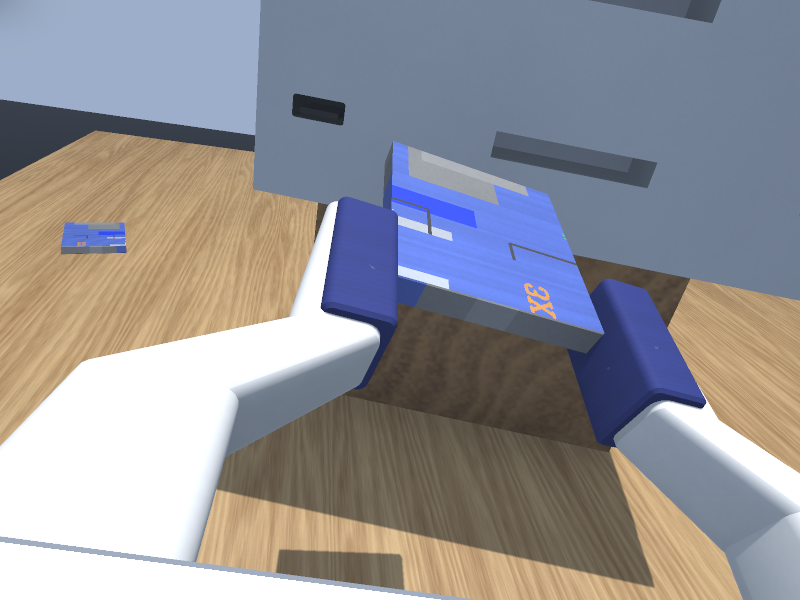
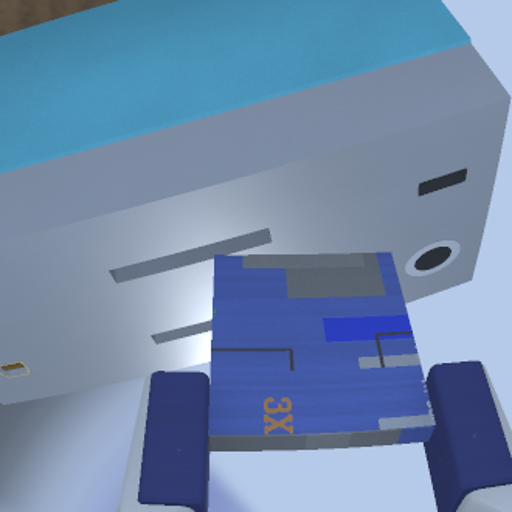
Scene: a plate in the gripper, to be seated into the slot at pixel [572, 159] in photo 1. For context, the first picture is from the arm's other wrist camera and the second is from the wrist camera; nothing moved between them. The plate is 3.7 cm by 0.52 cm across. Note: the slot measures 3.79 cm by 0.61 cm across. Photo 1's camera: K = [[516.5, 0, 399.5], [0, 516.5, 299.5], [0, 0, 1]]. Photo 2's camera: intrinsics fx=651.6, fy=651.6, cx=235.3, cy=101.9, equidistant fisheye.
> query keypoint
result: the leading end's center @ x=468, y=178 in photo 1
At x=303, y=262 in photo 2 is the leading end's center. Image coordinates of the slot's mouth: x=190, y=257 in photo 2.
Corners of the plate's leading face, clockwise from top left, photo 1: x=393, y=140, x=548, y=194, x=536, y=212, x=384, y=162
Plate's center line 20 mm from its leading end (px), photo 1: x=478, y=230
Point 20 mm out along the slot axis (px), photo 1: x=590, y=179
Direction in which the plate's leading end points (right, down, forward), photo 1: [0.00, -0.67, 0.74]
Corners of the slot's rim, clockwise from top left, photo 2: x=108, y=270, x=268, y=227, x=272, y=242, x=116, y=283
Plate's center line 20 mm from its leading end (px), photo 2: x=311, y=335
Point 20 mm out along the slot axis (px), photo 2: x=206, y=332
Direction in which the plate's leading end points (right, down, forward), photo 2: [0.00, -0.49, 0.87]
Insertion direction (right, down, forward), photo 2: [-0.21, -0.66, 0.72]
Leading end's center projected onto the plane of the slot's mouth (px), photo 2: x=286, y=214
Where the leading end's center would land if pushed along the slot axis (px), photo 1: x=468, y=166

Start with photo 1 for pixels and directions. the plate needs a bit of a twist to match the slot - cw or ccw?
ccw

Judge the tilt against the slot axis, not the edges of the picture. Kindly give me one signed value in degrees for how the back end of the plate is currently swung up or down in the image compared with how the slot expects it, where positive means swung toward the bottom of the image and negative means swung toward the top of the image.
+16°

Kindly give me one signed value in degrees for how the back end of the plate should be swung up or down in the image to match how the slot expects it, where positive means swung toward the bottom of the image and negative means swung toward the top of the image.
-16°

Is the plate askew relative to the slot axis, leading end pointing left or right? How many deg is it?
7 degrees left

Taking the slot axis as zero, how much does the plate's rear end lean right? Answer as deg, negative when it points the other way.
7

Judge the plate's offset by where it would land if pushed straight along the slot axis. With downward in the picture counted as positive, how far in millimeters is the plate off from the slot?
+2.1 mm

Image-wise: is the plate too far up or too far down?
Too far down

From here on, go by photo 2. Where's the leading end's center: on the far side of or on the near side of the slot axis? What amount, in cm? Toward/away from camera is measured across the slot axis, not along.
0.66 cm to the near side

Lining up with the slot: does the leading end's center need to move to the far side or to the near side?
Far side
